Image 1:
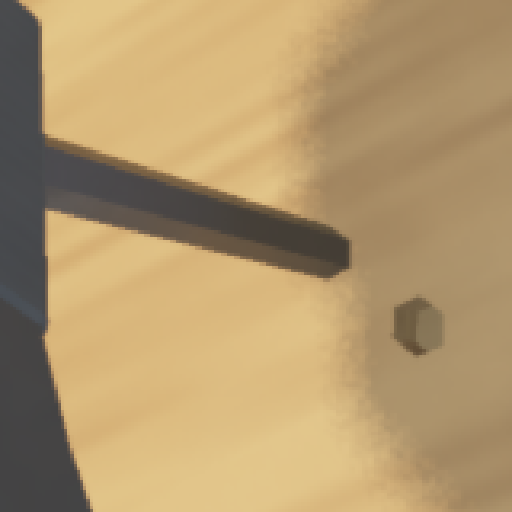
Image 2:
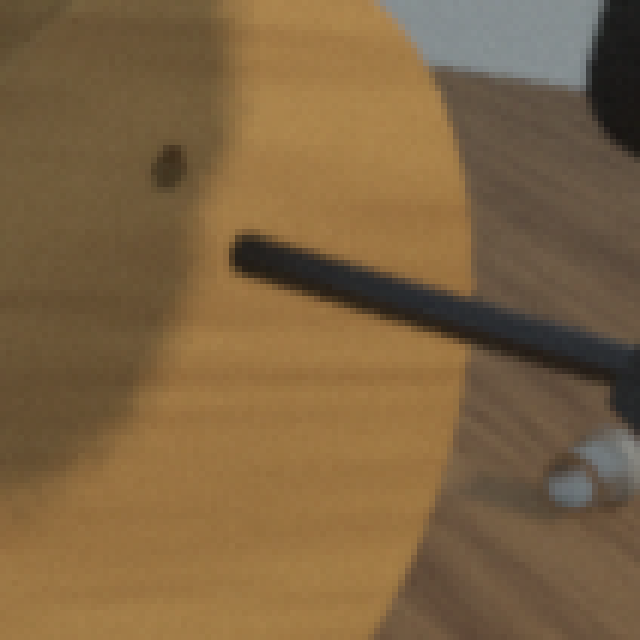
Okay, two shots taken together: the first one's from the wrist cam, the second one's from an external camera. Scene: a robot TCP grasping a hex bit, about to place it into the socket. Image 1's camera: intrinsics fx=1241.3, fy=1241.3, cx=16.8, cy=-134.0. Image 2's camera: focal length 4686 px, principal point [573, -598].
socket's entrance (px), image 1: [417, 326]
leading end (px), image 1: [330, 253]
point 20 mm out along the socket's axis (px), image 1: [297, 300]
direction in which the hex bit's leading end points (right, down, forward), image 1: [0.61, 0.35, 0.71]
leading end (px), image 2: [241, 252]
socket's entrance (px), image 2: [169, 168]
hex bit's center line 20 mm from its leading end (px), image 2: [425, 307]
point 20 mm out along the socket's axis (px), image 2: [348, 220]
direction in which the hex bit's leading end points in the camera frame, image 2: [-0.78, -0.11, 0.62]
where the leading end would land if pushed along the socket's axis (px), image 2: [165, 229]
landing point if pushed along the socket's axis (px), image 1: [377, 266]
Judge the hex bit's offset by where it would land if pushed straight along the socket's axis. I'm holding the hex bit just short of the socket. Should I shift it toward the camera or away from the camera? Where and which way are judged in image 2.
I should shift it toward the camera.
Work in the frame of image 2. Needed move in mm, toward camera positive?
1.8 mm
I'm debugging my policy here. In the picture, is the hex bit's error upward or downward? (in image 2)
Downward
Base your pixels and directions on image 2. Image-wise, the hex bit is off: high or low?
Low
